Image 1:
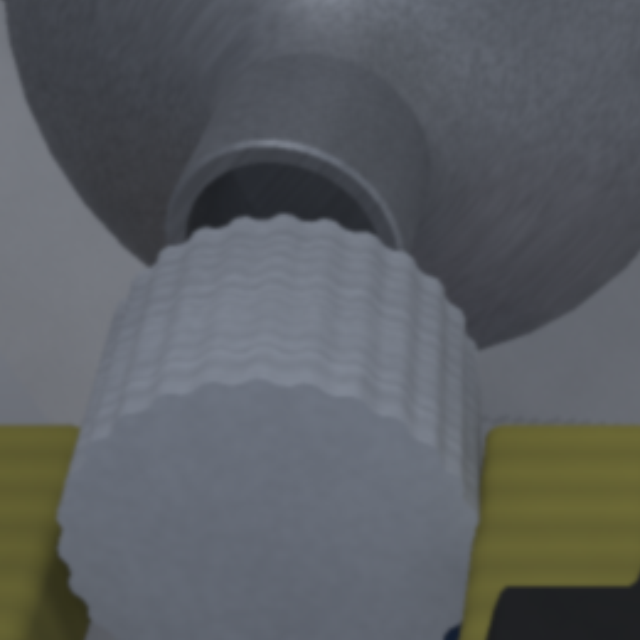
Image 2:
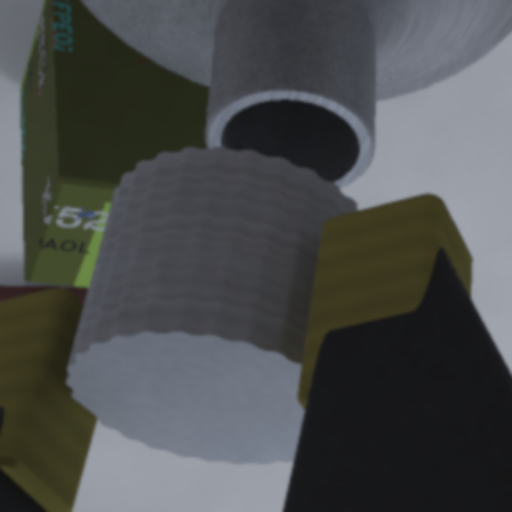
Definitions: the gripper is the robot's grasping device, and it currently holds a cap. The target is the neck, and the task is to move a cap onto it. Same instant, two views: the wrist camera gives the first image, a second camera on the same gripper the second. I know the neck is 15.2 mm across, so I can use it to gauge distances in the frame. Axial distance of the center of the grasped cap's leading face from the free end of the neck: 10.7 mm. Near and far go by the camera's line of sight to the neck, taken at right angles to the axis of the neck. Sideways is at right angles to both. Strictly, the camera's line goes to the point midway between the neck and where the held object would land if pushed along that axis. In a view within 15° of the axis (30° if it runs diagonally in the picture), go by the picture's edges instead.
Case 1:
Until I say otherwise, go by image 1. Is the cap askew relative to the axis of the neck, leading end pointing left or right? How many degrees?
6 deg left
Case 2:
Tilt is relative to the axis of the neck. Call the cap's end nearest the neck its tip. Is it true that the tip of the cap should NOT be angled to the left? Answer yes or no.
yes
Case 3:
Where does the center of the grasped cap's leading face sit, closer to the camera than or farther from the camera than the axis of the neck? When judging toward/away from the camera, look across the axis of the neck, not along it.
farther
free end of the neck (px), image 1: (284, 251)
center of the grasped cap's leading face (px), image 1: (297, 378)
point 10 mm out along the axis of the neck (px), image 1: (252, 333)
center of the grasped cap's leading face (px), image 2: (245, 229)
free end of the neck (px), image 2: (291, 146)
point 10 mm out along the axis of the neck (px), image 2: (286, 235)
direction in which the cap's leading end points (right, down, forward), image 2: [0.06, -0.87, 0.49]
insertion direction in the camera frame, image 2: [-0.06, -0.86, 0.51]
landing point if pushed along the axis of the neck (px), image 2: (252, 134)
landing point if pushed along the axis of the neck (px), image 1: (327, 289)
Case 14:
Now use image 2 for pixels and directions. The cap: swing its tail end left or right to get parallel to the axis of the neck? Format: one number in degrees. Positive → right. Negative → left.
6
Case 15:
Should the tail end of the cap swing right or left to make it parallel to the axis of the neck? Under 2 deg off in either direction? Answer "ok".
right
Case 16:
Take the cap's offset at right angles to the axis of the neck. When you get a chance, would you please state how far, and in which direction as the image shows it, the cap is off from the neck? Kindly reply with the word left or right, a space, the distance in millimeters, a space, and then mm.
left 3.5 mm
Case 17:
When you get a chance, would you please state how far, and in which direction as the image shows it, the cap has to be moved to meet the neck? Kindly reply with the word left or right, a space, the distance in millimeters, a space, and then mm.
right 3.5 mm
